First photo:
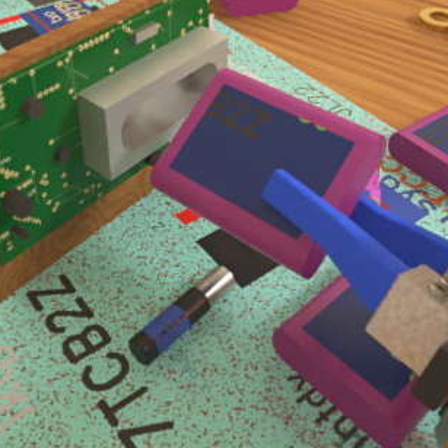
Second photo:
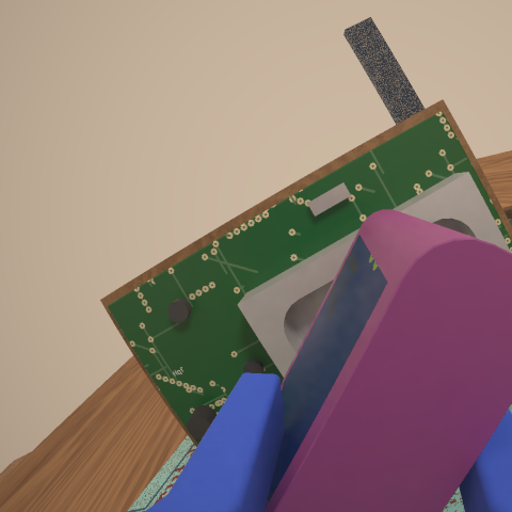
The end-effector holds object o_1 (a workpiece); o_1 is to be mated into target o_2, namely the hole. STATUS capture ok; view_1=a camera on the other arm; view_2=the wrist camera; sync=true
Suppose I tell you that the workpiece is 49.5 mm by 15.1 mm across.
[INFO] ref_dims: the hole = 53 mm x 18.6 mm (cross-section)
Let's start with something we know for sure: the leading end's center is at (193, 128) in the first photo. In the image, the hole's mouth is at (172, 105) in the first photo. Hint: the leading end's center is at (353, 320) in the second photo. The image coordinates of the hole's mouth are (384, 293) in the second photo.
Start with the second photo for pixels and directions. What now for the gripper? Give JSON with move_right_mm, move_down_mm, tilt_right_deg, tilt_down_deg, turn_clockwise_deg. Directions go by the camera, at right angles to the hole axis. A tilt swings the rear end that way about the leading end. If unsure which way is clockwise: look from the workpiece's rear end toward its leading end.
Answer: {"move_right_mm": 8.4, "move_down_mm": -1.9, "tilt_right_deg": 0, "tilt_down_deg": 0, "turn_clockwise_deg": 33}

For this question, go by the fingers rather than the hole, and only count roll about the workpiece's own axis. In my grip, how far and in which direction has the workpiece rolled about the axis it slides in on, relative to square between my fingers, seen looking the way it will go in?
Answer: 27.0° clockwise

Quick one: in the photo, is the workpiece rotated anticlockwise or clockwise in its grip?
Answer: It's rotated clockwise in its grip.
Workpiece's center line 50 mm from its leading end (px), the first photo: (316, 191)
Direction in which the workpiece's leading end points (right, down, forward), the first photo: [-0.77, -0.37, 0.53]
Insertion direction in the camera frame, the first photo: [-0.76, -0.38, 0.52]
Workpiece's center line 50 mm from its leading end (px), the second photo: (371, 432)
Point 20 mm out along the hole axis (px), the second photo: (394, 314)
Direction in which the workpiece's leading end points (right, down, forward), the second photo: [-0.06, -0.04, 1.00]
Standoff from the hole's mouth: 17.3 mm
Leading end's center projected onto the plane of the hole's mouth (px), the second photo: (350, 301)
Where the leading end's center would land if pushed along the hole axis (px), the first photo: (157, 109)
